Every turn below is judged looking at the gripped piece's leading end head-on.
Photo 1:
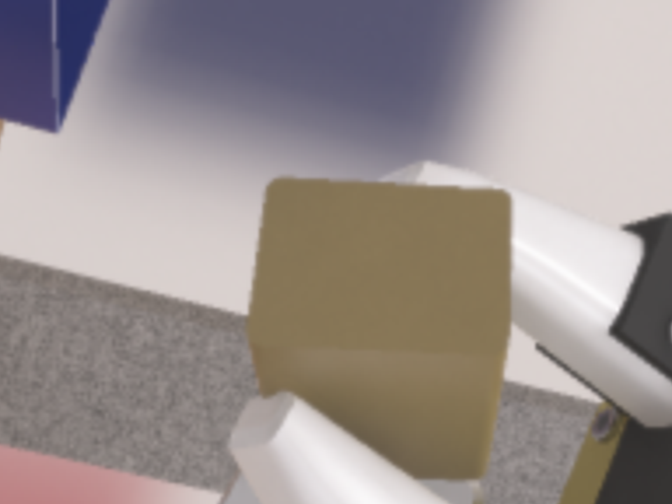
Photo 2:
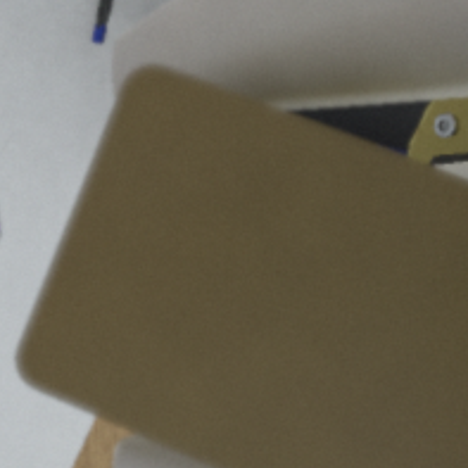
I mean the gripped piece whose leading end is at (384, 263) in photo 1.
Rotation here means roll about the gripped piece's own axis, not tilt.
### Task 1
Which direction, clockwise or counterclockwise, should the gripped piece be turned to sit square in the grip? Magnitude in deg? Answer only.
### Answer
22 degrees clockwise
